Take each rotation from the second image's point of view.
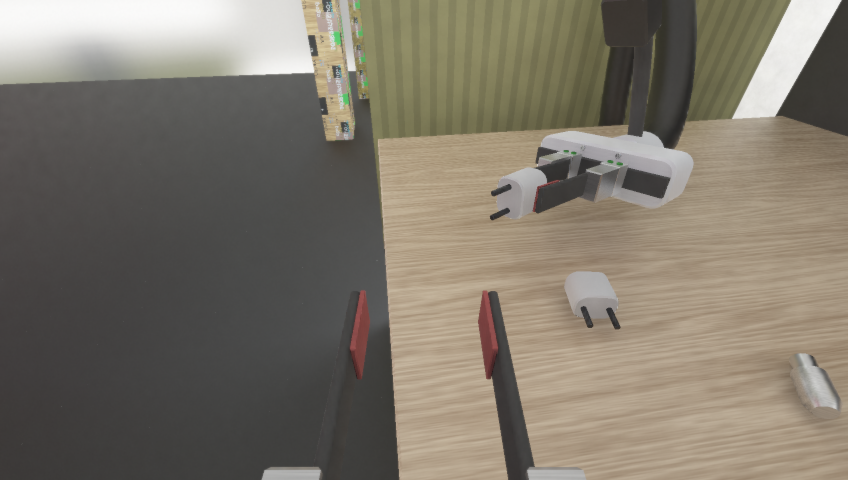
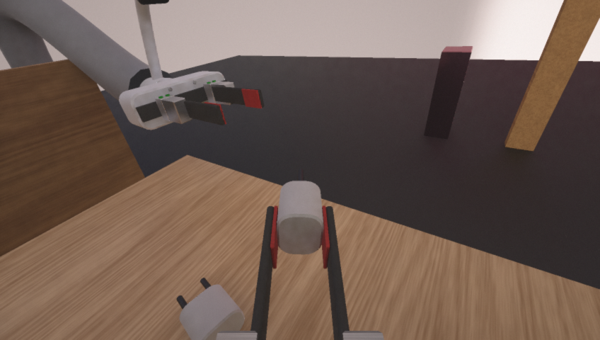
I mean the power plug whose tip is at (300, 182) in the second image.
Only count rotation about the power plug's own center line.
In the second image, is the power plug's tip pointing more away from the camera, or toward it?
Away
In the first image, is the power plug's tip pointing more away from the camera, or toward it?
Toward
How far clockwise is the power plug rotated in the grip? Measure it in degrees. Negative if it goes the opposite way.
1
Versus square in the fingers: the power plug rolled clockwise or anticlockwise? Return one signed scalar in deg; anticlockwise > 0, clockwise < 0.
-1
